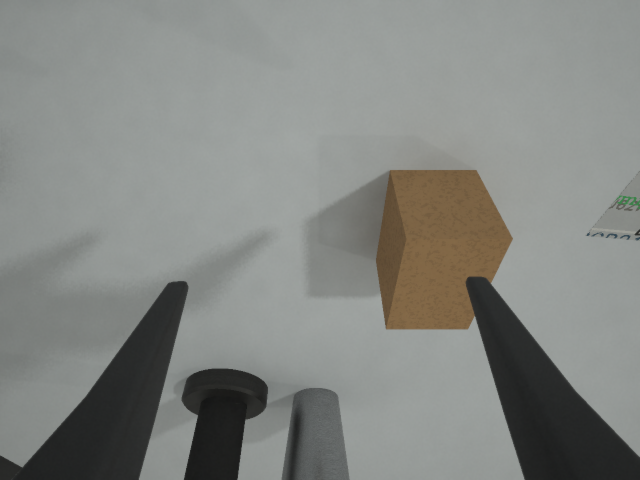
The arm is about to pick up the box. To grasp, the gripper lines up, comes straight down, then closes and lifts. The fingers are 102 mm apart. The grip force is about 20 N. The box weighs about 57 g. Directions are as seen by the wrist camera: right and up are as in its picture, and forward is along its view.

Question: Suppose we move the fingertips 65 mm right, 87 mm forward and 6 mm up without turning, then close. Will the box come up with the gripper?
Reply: Yes

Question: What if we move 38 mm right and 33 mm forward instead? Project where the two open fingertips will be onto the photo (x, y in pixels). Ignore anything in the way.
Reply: (297, 276) and (522, 272)

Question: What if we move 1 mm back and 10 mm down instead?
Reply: (187, 311) and (466, 307)
